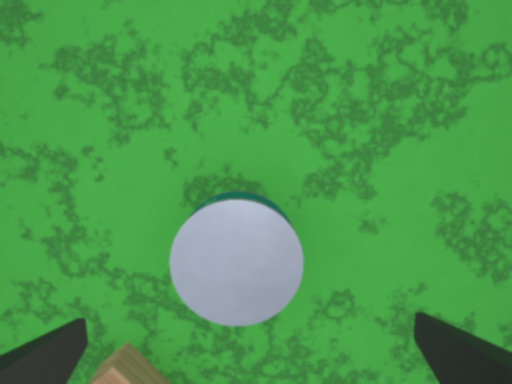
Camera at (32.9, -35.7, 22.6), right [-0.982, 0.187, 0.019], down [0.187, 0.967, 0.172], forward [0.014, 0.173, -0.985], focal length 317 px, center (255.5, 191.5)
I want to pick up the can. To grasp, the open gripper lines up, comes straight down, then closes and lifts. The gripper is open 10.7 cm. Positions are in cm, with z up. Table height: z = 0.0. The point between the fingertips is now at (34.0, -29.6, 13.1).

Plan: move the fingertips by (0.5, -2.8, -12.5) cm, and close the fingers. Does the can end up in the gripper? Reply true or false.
false

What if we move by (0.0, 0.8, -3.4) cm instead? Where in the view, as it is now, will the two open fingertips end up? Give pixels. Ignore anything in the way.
(131, 299) and (376, 295)

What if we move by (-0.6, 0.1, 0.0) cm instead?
(105, 329) and (432, 323)

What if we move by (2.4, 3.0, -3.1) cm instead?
(90, 359) and (332, 354)

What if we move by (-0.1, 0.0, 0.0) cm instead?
(90, 330) and (417, 324)
